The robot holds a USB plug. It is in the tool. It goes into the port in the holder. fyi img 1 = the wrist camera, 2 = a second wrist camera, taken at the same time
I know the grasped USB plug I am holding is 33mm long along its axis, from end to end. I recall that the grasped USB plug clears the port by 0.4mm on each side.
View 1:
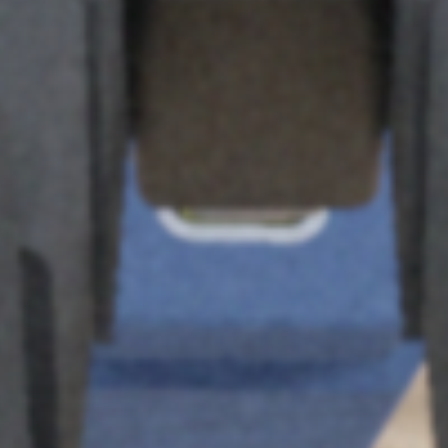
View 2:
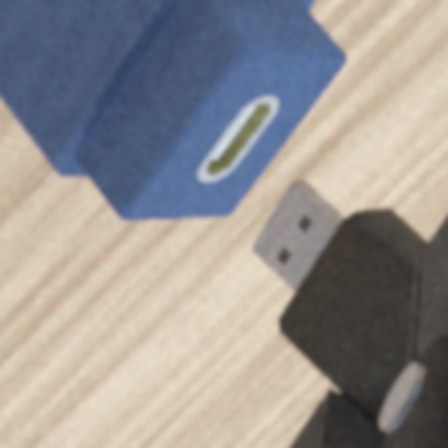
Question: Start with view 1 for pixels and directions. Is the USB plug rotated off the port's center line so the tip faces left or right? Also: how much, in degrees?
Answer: 7° right

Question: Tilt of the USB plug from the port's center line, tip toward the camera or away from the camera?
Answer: Toward

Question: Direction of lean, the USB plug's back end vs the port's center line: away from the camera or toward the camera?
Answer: Away

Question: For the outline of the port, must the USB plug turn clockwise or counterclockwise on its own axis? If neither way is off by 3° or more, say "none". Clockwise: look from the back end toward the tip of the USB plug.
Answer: none

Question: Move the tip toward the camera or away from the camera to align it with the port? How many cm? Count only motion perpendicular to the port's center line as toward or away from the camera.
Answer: 0.28 cm away
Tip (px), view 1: [258, 199]
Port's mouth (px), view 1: [242, 201]
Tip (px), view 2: [277, 214]
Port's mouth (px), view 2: [238, 139]
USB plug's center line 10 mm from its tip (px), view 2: [355, 288]
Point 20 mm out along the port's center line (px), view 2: [368, 299]
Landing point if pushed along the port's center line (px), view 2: [216, 139]
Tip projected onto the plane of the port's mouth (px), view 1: [242, 248]
